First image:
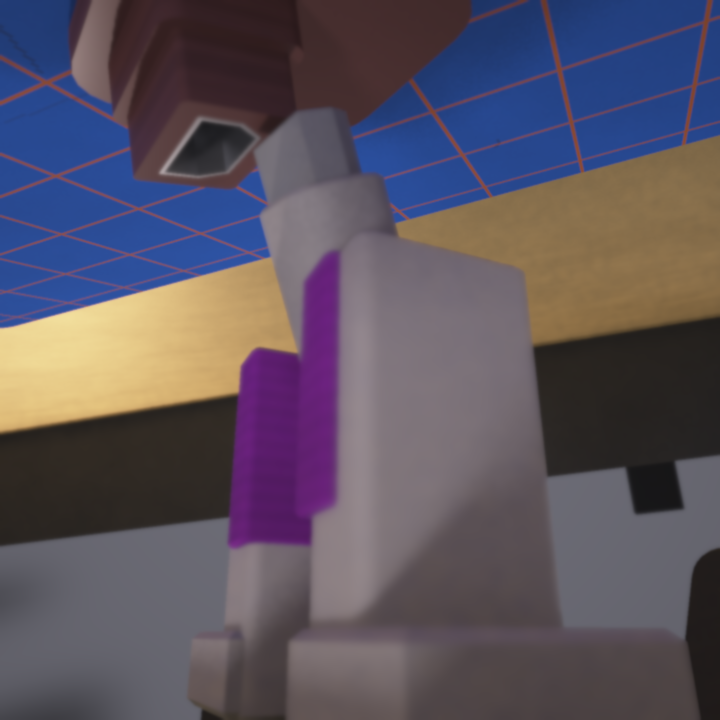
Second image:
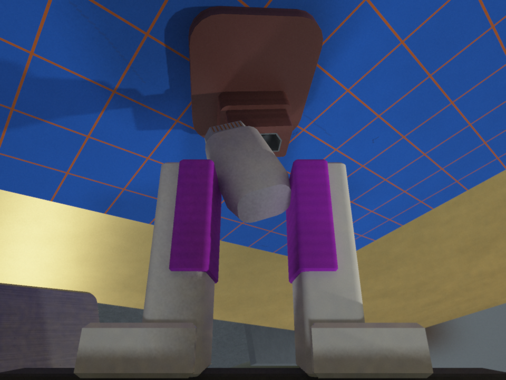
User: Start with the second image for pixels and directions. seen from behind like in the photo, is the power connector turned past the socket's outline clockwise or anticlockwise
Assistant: anticlockwise
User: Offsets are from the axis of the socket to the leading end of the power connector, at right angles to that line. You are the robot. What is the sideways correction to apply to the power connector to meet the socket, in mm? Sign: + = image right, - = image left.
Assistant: +11 mm
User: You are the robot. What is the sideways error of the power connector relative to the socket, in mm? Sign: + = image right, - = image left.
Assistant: -11 mm
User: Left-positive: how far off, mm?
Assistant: 11 mm
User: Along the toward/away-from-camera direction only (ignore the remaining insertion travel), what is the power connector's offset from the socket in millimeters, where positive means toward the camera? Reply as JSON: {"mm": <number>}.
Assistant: {"mm": 10}
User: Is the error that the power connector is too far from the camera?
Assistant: No
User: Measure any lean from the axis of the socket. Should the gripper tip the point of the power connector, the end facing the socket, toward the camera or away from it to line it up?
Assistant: Toward the camera
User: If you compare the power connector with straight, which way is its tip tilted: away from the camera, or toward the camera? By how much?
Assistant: Away from the camera, 11.3 degrees
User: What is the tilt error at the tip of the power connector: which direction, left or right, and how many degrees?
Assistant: Left, 10.7°
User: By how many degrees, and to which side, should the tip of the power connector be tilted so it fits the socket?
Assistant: 10.7° to the right
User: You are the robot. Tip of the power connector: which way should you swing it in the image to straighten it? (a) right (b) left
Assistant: a
